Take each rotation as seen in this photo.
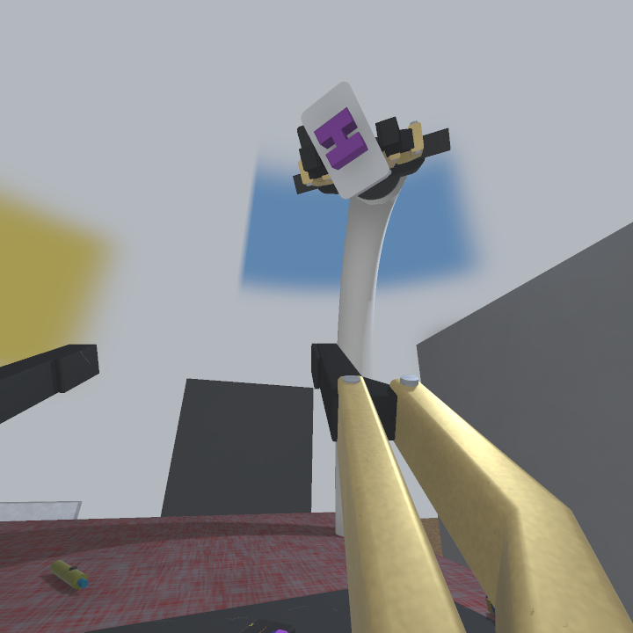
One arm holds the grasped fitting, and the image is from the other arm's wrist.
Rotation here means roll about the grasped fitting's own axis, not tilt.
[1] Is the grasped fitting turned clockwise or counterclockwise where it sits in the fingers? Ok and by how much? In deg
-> 16 deg counterclockwise
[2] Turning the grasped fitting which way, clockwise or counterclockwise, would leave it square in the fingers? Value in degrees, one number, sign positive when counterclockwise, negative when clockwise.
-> -16
